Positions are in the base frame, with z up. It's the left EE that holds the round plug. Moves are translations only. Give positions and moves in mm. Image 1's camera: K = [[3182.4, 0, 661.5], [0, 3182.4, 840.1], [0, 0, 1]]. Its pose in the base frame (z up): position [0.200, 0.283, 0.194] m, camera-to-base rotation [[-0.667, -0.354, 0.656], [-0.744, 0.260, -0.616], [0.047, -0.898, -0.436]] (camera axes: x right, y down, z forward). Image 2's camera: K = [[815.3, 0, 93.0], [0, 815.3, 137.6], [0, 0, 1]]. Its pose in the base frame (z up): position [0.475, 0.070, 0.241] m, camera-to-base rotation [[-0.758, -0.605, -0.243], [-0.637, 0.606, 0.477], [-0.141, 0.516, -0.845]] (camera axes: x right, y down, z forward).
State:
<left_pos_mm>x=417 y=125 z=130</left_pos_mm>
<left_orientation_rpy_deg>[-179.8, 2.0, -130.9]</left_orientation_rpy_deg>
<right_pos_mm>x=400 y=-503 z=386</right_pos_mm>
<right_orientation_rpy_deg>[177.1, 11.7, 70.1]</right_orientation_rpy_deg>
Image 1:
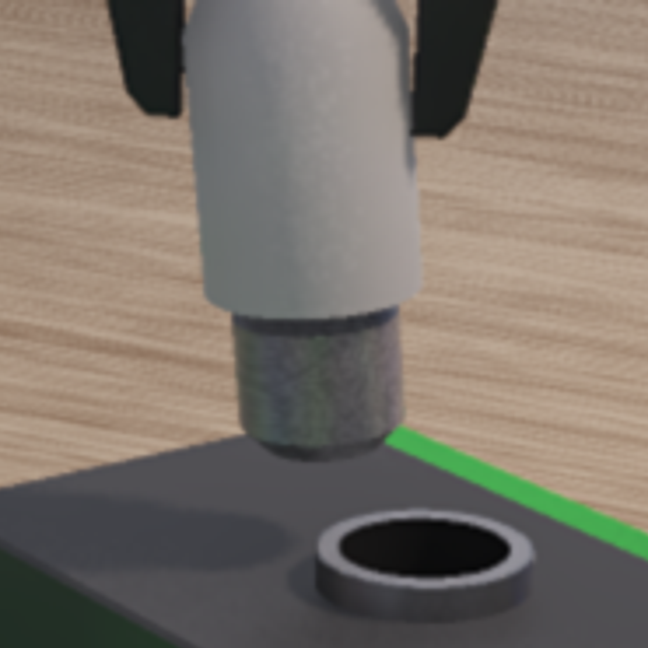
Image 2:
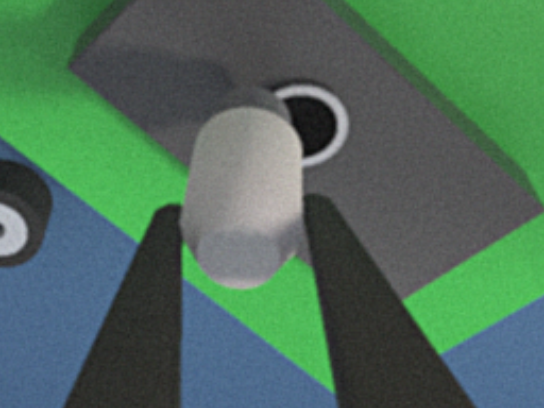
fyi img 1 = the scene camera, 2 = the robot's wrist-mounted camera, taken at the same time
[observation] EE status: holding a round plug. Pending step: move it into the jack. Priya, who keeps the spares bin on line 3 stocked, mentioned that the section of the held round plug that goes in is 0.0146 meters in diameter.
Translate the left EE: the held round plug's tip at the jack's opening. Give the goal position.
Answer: x=405 y=123 z=123
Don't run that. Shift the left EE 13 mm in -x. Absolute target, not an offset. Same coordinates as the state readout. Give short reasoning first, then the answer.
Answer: Now at x=417 y=125 z=130
Move by x=-13 y=0 z=0
x: 417 - 13 = 404
y: 125 + 0 = 125
z: 130 + 0 = 130
So: x=404 y=125 z=130
